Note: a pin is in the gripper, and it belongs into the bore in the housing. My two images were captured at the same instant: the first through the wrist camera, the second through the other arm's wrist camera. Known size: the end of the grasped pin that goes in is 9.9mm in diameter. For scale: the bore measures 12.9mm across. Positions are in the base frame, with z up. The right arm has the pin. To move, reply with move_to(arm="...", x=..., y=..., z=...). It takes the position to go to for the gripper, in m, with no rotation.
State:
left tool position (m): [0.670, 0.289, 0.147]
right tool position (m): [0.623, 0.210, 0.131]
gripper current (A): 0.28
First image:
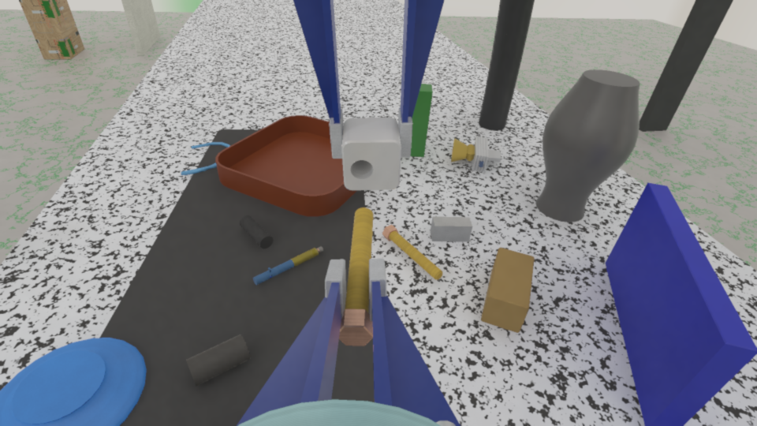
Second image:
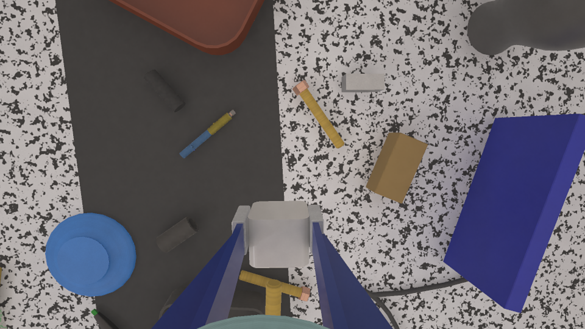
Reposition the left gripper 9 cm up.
move_to(arm="left", x=0.670, y=0.289, z=0.237)
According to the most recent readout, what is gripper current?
0.28 A
